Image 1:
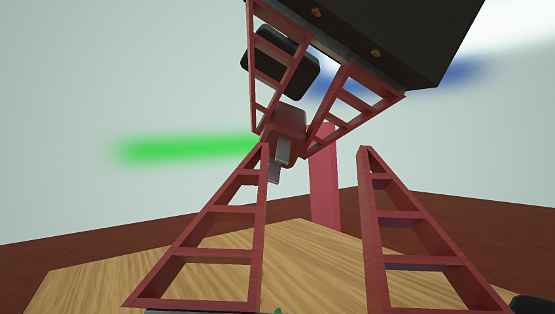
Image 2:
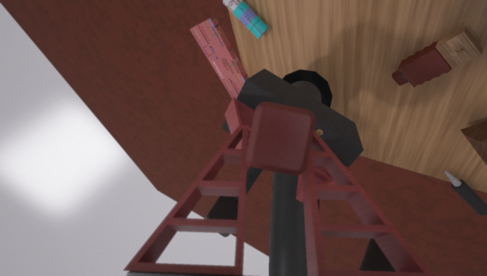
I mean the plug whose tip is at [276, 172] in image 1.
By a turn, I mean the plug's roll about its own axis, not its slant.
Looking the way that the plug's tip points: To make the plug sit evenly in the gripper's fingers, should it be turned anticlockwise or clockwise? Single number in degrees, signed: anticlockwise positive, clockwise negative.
9
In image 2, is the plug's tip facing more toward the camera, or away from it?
away
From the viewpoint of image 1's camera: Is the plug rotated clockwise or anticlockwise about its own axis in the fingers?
anticlockwise
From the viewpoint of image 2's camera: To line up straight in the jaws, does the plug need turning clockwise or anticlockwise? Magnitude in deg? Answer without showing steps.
9 degrees anticlockwise
